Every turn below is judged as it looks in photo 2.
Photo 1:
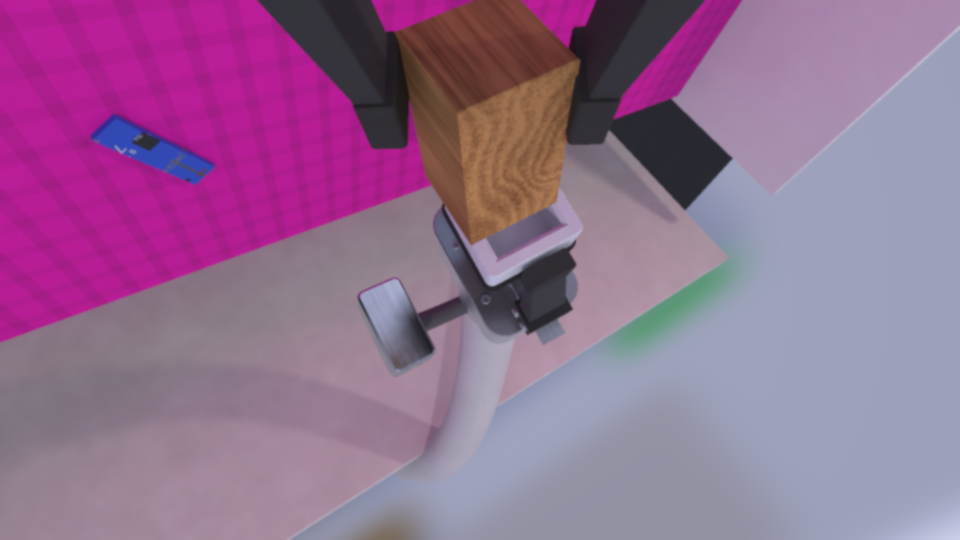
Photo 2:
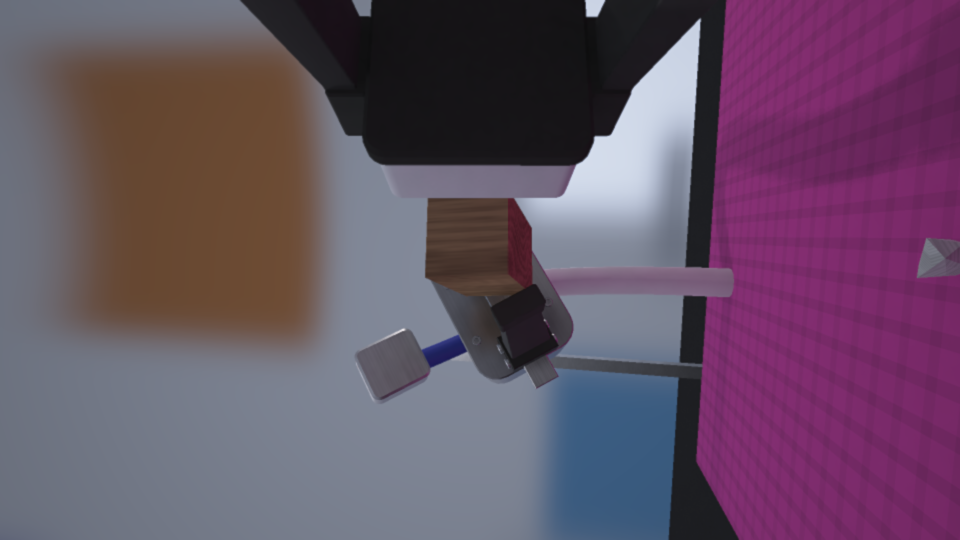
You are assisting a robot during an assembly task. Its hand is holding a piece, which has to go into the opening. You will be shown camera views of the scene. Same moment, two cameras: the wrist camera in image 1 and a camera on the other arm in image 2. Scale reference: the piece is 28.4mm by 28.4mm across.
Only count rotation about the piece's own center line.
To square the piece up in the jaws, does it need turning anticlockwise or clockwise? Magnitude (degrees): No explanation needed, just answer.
29° anticlockwise
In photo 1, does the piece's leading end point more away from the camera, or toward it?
away
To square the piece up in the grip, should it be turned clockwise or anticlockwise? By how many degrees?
29° anticlockwise
